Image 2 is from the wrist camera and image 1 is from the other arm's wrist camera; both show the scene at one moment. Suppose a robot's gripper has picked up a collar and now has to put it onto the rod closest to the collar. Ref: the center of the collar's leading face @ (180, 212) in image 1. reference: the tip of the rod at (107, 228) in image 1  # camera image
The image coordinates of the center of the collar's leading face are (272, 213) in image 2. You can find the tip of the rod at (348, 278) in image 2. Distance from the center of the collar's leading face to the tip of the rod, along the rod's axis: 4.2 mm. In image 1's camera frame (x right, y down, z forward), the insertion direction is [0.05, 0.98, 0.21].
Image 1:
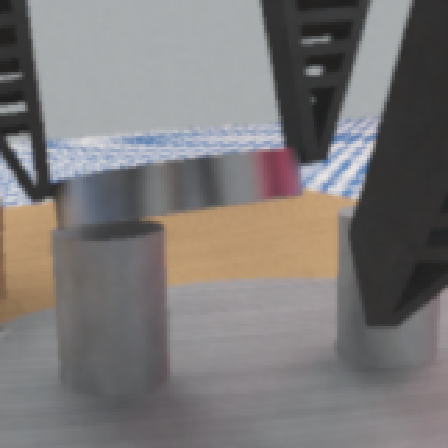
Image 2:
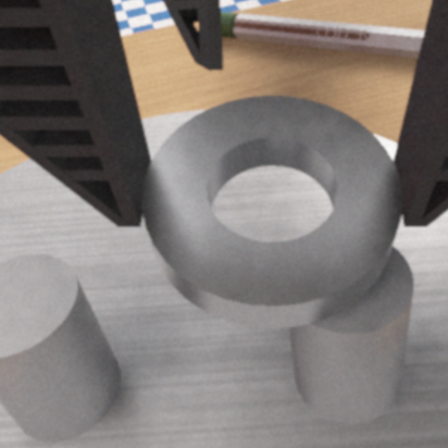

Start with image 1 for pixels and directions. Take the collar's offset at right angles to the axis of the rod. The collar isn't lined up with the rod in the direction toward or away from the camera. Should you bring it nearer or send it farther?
Farther
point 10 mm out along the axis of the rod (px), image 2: (348, 236)
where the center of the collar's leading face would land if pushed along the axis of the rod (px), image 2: (274, 230)
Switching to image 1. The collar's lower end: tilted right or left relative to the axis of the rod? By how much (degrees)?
right, 6 degrees
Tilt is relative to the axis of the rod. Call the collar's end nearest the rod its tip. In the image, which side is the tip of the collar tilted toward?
Right
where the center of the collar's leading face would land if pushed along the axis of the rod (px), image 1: (181, 237)
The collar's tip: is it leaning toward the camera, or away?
toward
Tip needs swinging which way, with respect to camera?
Away from the camera.
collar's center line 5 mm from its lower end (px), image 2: (272, 196)
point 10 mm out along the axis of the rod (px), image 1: (105, 174)
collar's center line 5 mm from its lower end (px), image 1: (176, 183)
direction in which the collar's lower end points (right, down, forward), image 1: [0.14, 0.99, 0.04]
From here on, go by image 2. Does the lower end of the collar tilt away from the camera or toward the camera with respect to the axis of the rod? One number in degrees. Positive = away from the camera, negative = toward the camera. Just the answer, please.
10
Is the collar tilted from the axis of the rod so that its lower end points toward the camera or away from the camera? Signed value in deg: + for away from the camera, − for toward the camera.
10
